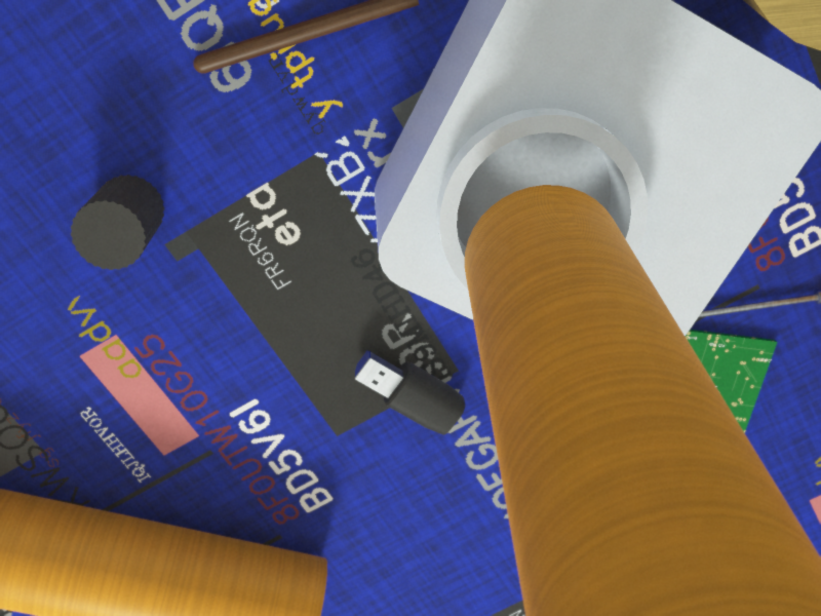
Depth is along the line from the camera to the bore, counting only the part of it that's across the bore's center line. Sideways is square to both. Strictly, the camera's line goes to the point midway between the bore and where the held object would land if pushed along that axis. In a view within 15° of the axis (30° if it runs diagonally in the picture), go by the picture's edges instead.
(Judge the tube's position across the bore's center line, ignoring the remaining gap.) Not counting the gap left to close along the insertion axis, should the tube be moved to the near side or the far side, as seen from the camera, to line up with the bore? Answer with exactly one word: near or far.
near
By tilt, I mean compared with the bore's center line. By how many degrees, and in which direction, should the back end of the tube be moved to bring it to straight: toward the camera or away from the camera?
2°, toward the camera
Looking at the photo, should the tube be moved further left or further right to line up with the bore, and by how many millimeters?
Further right, 4.5 mm
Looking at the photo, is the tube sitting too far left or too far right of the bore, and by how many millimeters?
Too far left, 4.5 mm
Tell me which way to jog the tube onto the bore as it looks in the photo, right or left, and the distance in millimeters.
Right, 4.5 millimeters
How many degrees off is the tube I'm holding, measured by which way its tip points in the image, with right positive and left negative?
4°
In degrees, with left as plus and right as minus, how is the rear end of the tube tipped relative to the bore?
+4°
